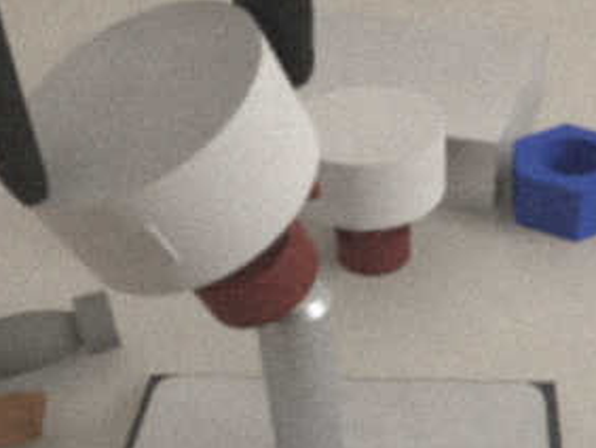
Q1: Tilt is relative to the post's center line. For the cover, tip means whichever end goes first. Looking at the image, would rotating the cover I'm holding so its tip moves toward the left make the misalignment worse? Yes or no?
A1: No

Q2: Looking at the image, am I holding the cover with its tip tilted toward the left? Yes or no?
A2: No

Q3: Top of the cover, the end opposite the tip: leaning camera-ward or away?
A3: Camera-ward

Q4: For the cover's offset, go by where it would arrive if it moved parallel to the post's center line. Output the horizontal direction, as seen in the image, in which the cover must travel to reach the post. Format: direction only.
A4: right

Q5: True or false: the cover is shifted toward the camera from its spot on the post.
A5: True
